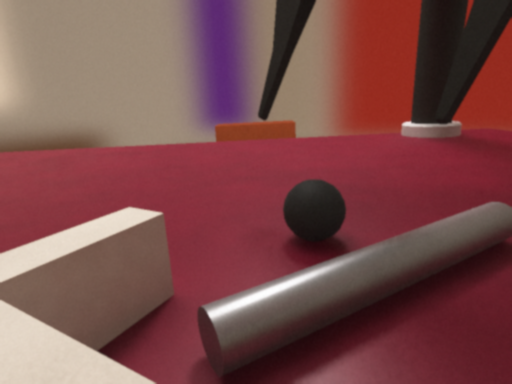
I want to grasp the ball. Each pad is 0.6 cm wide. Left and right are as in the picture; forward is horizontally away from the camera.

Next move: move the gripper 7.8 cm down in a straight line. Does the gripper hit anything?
Yes.
